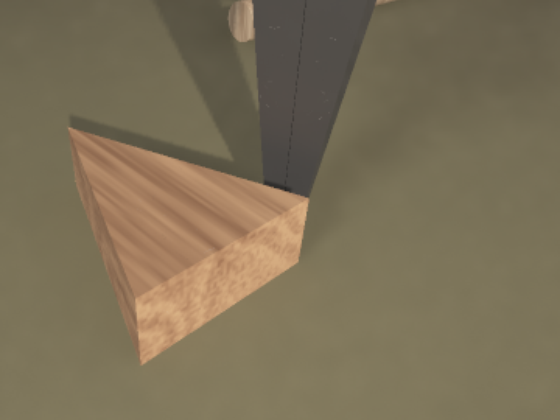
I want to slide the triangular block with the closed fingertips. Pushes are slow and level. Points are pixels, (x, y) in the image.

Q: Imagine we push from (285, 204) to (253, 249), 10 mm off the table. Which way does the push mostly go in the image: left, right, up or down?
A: down

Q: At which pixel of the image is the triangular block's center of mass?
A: (166, 230)

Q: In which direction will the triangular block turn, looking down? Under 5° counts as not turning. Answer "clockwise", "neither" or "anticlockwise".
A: clockwise
